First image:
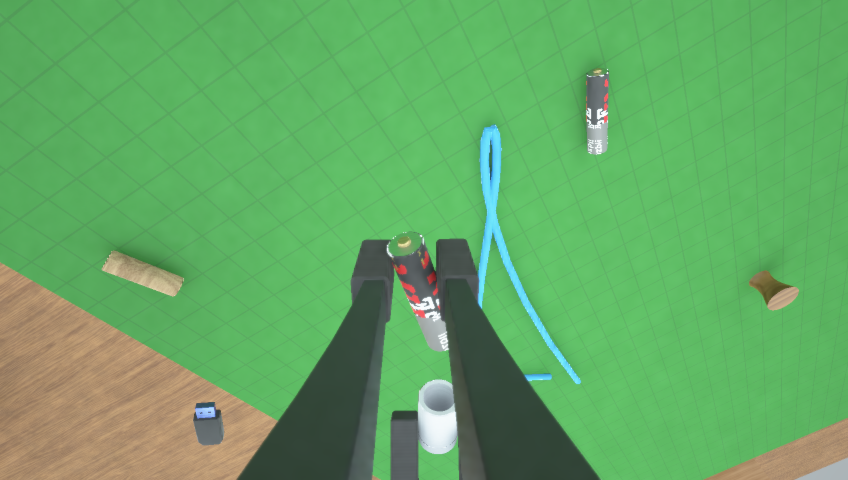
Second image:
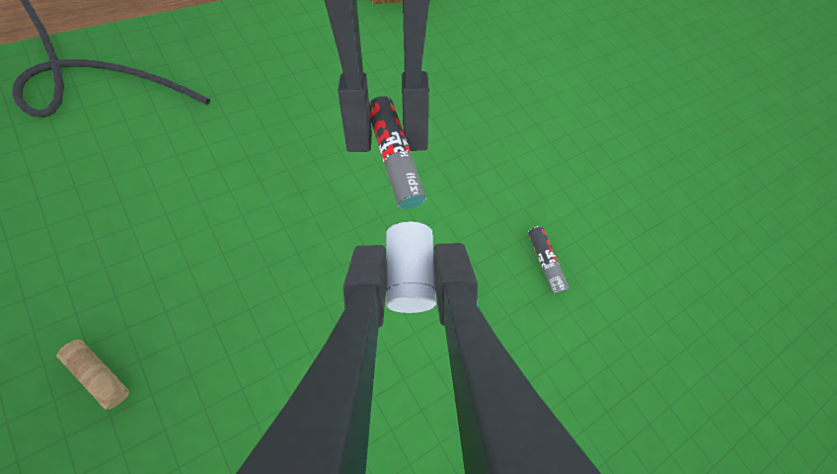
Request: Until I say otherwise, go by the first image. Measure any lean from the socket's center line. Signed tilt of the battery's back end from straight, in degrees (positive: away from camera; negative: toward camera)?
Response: -6°

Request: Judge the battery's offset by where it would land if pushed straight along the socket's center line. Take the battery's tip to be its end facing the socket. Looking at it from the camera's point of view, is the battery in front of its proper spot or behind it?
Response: behind

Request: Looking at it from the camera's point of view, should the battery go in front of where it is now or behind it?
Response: front

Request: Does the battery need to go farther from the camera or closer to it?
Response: Closer to the camera, by 10.6 mm.

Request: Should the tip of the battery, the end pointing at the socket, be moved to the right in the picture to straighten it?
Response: No

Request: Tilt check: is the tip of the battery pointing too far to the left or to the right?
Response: right

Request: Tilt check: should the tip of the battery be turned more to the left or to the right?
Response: left
